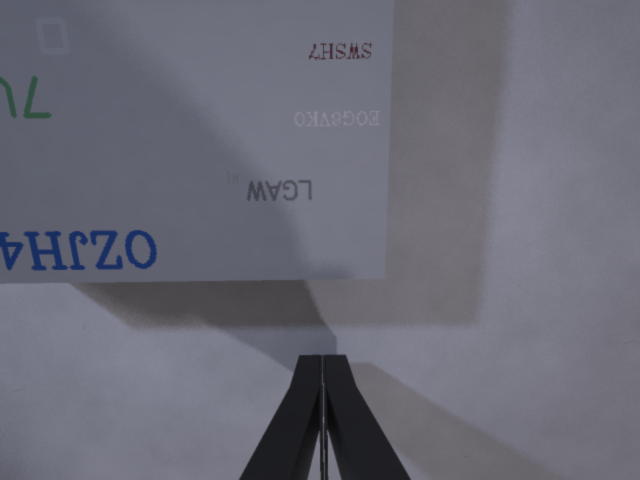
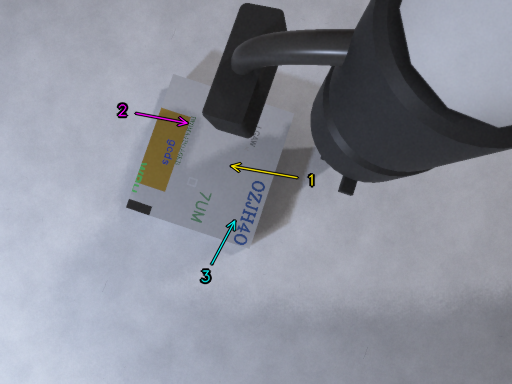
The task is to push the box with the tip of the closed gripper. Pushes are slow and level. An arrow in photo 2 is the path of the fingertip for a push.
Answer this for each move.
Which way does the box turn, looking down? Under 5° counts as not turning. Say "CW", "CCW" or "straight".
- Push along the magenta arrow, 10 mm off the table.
CW
